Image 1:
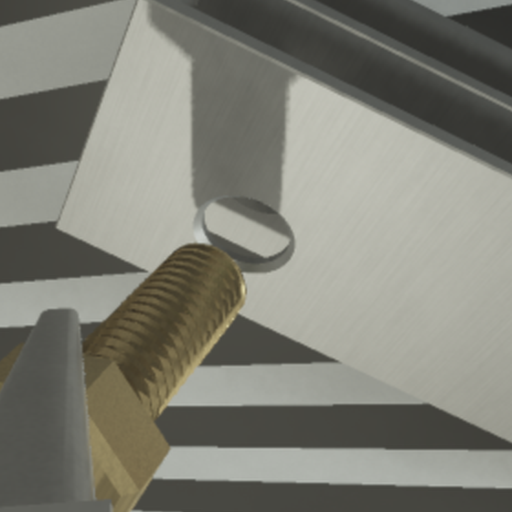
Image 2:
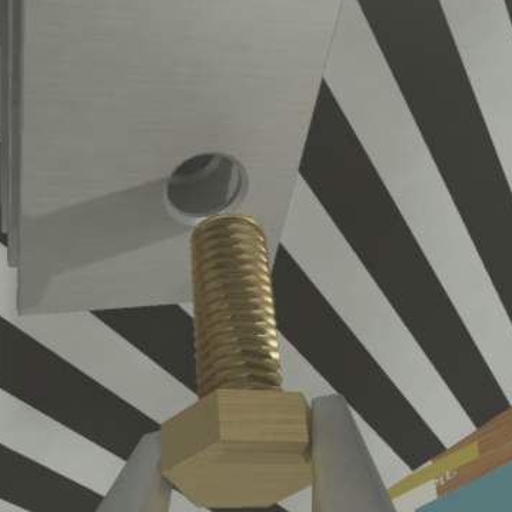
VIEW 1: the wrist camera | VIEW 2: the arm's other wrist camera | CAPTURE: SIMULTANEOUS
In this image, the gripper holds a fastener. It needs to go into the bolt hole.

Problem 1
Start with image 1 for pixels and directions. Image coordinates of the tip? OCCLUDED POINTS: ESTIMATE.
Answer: [206, 281]

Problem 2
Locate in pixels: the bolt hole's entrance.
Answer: [243, 235]

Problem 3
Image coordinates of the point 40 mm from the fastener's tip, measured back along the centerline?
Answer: [92, 410]

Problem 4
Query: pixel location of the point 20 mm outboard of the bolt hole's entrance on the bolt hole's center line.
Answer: [213, 316]

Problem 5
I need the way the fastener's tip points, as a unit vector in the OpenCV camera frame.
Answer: [0.41, -0.44, 0.80]

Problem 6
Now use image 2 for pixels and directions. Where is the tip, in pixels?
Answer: [228, 235]

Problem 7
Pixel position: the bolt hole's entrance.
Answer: [206, 190]

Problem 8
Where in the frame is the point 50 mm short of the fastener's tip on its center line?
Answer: [245, 456]

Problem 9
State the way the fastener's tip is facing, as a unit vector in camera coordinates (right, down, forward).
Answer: [-0.15, -0.80, 0.58]

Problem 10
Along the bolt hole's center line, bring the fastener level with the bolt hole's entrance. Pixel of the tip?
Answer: [211, 202]

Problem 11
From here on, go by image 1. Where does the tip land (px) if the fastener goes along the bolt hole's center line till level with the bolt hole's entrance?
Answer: [225, 233]

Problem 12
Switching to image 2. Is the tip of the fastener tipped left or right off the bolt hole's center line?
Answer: Right

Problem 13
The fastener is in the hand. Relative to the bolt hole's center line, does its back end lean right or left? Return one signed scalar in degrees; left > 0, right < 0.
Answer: 17

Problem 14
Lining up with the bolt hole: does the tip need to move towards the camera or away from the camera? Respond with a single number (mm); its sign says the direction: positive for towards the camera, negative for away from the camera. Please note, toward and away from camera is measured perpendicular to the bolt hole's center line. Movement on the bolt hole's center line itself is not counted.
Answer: 3.5

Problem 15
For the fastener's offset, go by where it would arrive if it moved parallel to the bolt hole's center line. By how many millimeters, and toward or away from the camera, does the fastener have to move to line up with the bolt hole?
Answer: 3.5 mm toward the camera.

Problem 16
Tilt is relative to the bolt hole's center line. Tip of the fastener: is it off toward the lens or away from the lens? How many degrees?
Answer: Toward the lens, 5°

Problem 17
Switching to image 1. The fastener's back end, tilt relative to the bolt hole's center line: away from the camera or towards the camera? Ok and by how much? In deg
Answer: Towards, 13°

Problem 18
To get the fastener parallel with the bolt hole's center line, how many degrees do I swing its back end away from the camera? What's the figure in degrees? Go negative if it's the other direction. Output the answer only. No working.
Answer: 13
